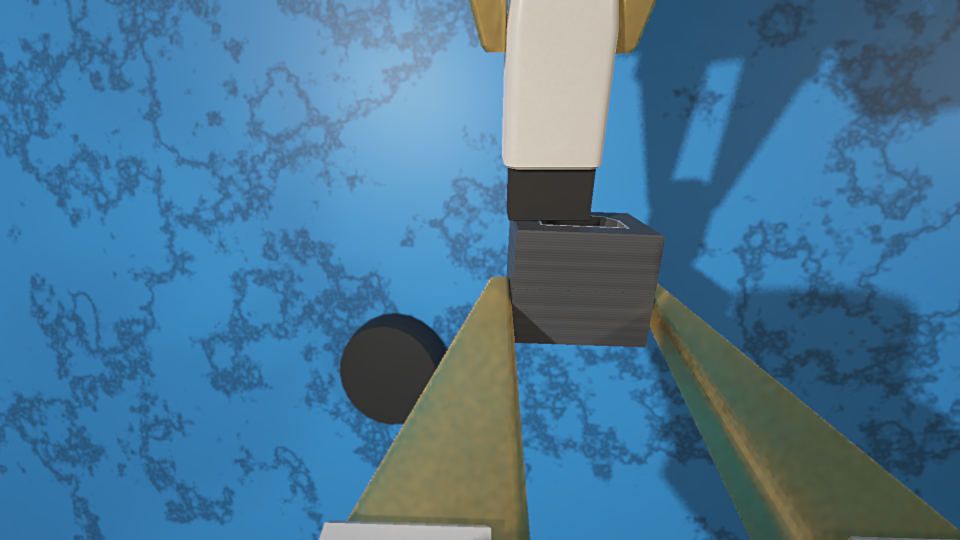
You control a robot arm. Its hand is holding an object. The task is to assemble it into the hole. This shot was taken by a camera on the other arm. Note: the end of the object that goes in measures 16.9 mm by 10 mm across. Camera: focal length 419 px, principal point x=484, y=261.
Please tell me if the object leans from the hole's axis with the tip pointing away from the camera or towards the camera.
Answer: Away

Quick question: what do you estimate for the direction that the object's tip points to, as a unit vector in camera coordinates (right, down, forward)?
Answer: [-0.01, 0.90, 0.44]

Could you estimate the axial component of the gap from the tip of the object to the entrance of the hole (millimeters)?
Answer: 1.0 mm

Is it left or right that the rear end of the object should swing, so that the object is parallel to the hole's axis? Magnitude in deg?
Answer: 0°

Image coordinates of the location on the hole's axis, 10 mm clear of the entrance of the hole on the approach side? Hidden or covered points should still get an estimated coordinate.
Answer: x=584, y=173

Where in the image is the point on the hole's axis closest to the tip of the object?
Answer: x=579, y=216

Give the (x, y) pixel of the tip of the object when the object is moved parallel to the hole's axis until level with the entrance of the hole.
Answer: x=545, y=217

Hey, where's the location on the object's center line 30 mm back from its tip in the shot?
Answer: x=556, y=59

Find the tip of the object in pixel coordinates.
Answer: x=545, y=212

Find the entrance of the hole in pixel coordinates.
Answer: x=579, y=220
